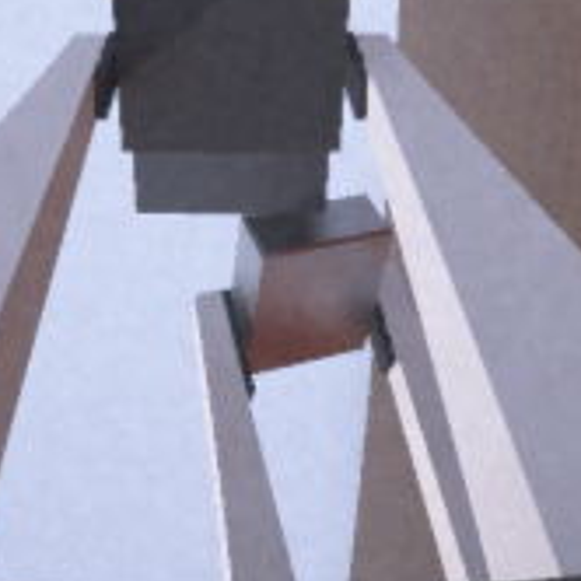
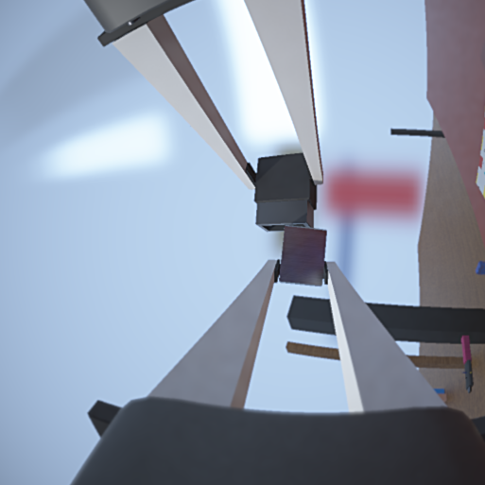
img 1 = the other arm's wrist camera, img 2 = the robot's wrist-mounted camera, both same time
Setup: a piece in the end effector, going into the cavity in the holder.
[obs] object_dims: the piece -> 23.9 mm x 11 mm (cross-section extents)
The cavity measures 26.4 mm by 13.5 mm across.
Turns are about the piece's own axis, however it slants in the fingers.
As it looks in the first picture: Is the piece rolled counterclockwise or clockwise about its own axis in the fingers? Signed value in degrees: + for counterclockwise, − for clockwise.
5

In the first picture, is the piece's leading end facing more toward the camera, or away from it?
Toward
